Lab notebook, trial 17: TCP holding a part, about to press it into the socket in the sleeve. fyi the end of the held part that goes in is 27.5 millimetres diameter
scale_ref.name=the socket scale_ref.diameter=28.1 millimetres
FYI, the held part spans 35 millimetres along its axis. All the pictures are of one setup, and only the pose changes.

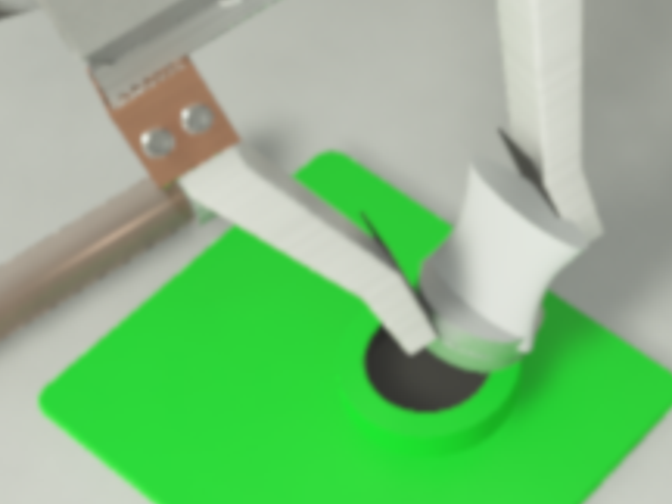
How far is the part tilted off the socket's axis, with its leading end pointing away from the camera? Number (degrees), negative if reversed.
-12
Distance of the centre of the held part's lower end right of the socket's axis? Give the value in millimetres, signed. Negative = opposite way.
9
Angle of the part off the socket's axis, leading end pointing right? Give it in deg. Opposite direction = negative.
-24
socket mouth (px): [428, 358]

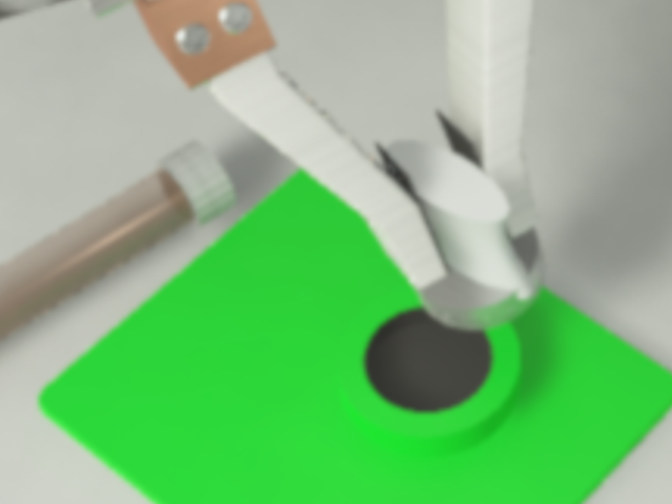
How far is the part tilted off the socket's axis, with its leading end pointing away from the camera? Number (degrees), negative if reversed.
4
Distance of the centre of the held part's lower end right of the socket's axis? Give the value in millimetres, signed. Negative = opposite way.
13
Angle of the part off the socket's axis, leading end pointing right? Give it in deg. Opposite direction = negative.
9
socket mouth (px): [428, 358]

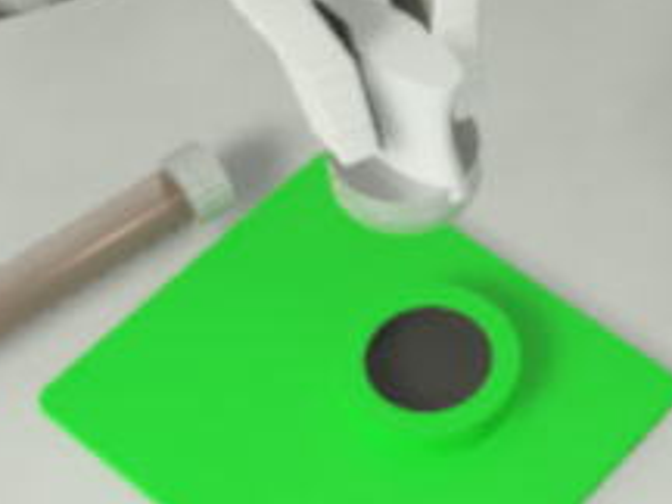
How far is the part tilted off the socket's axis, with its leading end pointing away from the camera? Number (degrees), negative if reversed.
0
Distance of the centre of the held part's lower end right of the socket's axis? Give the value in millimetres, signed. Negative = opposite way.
0
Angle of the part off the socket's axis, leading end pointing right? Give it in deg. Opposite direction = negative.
0
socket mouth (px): [428, 358]

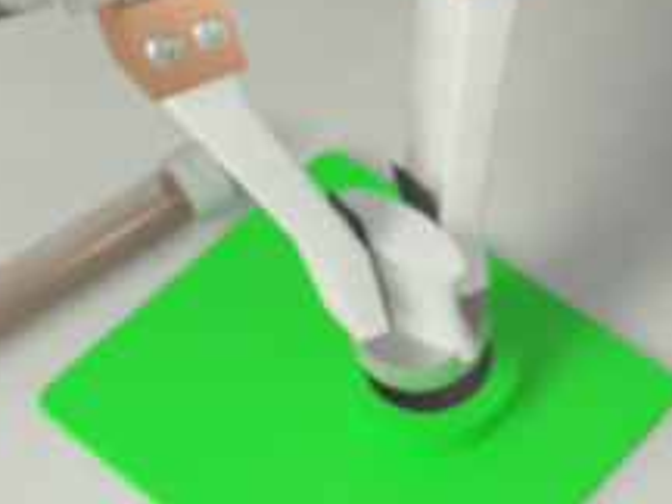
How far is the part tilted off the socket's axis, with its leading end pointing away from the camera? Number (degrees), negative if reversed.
2
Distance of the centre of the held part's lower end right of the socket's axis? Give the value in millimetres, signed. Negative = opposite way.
-1
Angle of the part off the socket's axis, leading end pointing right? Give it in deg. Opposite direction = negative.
3
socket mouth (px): [428, 358]

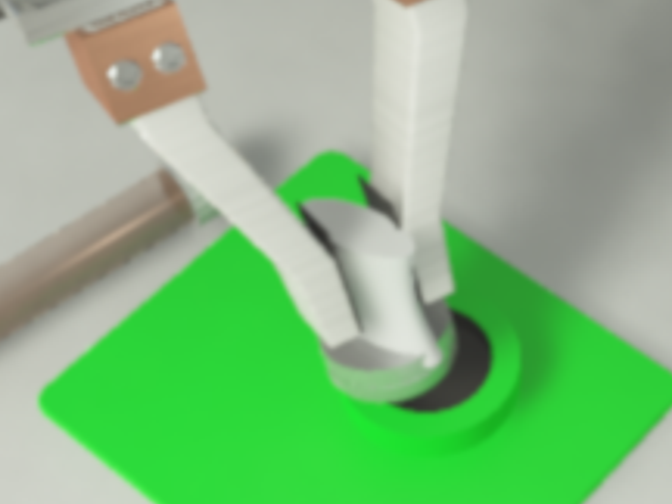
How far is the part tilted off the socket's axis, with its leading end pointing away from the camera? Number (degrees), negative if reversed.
-14
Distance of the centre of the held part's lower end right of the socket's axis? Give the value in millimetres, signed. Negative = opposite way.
-7
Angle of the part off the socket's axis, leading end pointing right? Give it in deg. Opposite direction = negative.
6
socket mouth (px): [428, 358]

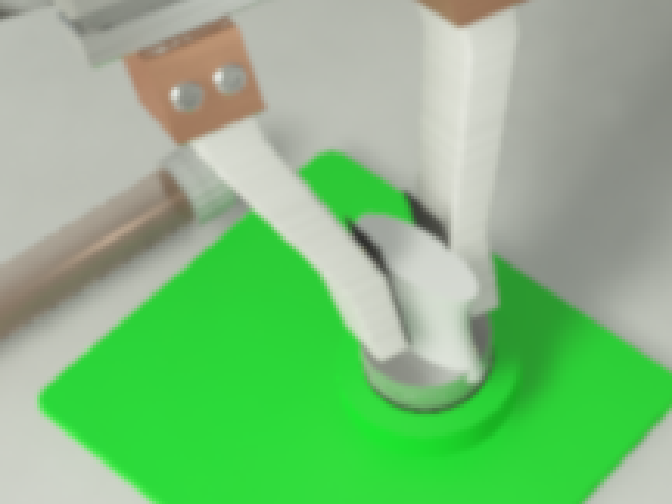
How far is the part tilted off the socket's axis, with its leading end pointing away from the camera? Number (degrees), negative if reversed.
0
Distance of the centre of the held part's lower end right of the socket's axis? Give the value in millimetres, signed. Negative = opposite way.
0
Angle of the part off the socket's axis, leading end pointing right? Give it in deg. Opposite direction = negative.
0
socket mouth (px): [428, 358]
